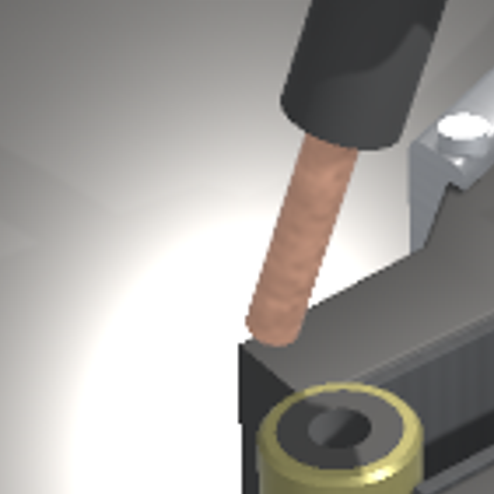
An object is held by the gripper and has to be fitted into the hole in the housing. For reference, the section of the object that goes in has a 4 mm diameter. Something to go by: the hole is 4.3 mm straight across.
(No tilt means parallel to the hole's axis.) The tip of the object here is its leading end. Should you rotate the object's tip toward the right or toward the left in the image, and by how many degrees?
Toward the right, 17°

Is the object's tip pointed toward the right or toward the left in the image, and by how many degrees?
Toward the left, 17°

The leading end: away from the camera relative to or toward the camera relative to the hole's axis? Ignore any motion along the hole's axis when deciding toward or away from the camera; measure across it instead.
Away

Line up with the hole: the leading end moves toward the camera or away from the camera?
Toward

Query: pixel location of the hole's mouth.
[340, 428]

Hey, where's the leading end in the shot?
[269, 334]

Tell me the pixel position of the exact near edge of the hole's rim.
[341, 448]

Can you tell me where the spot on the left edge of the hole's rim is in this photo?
[308, 430]

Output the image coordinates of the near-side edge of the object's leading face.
[268, 345]

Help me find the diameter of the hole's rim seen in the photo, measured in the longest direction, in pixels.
64

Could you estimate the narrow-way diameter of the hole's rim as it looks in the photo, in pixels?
39

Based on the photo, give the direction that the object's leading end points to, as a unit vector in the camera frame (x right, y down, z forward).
[-0.30, 0.91, 0.27]

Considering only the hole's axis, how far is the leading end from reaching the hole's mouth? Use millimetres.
1.0 mm

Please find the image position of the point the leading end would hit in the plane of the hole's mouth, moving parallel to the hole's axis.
[269, 346]

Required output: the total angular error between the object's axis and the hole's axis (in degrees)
17
